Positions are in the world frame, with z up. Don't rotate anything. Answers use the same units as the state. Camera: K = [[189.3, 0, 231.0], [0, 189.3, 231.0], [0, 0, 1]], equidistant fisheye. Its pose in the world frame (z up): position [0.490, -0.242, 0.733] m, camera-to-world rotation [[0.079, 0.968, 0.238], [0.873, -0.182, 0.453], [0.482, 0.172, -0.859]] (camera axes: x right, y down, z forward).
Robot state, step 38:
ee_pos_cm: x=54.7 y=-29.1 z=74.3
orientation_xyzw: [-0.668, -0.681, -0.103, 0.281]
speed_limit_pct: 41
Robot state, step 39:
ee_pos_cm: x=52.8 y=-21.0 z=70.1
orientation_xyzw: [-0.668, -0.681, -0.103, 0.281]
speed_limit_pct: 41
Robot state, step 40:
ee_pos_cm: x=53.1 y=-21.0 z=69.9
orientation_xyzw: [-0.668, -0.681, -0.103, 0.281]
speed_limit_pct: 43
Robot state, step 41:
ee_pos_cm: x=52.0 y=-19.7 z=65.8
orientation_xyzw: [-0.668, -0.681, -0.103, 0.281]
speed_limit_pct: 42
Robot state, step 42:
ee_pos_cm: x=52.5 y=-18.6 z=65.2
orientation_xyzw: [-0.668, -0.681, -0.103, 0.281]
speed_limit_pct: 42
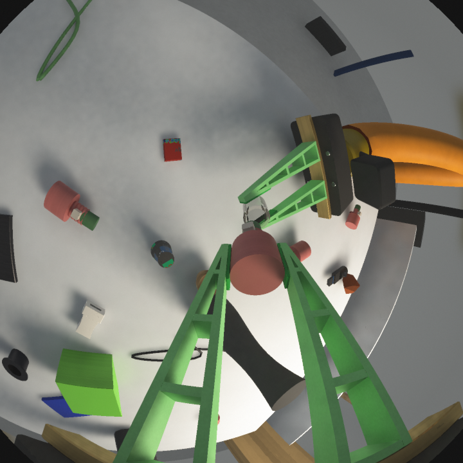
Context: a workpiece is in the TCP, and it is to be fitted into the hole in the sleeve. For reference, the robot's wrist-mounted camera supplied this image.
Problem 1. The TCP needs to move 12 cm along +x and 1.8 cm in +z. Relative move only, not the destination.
x=12.0 y=0.0 z=1.8
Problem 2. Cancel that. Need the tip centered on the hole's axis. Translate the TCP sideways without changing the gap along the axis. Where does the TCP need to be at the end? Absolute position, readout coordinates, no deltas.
x=52.3 y=-18.3 z=65.5
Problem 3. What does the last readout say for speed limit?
42%
